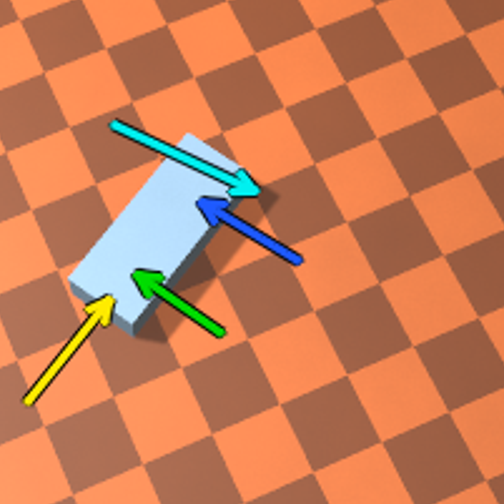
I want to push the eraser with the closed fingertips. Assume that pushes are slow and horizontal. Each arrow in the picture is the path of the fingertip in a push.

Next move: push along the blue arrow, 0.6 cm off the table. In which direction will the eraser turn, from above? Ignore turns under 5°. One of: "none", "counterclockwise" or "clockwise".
counterclockwise

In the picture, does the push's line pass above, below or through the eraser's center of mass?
Above it

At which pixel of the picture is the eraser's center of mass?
(160, 234)

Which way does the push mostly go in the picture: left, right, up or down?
left

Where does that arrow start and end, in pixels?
From (298, 260) to (202, 202)
